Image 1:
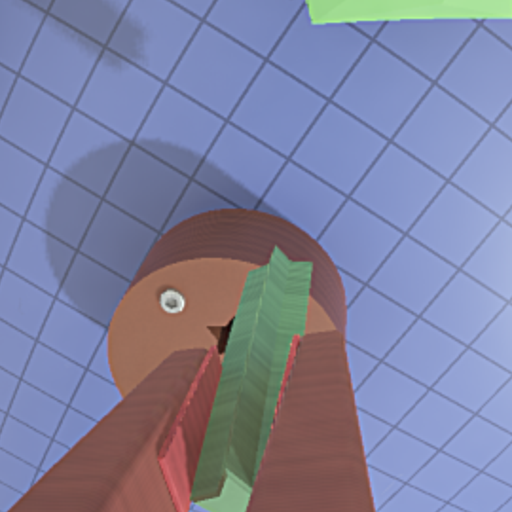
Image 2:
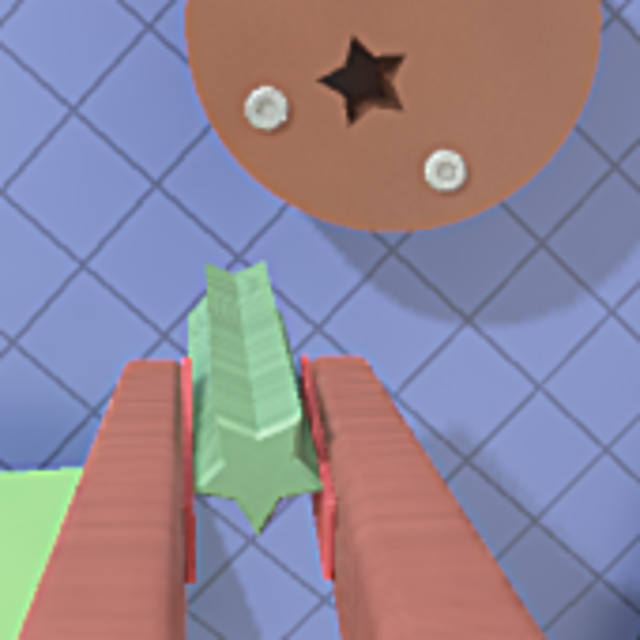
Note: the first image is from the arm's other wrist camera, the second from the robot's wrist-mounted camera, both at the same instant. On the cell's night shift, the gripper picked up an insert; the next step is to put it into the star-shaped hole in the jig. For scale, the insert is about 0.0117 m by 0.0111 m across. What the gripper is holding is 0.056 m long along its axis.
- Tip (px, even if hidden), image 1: x=282, y=275
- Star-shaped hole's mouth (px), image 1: x=233, y=338
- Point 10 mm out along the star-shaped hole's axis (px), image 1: x=226, y=364
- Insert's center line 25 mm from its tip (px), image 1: x=267, y=353
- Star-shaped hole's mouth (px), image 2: x=365, y=81
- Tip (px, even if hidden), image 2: x=235, y=299
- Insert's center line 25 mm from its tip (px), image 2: x=243, y=360
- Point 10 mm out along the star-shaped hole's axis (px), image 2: x=375, y=88
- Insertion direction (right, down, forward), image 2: [-0.08, -0.23, 0.97]
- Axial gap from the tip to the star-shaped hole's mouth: 21 mm
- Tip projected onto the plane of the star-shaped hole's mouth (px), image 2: x=230, y=260
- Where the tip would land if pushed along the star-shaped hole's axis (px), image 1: x=291, y=227

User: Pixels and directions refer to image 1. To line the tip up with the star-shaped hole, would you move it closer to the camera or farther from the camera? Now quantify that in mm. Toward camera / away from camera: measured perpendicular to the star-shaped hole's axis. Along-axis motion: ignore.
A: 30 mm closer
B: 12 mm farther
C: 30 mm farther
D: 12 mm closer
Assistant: C

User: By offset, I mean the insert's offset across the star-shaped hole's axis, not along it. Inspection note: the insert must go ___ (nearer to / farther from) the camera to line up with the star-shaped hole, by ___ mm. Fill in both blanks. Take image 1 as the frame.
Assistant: Farther from, 30 mm

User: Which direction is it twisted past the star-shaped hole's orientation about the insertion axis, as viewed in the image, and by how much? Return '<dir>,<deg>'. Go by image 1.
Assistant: counterclockwise,20

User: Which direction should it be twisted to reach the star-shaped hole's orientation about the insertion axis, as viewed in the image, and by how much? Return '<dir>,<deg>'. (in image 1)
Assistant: clockwise,20

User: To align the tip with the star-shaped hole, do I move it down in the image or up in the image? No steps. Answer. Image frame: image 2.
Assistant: Up
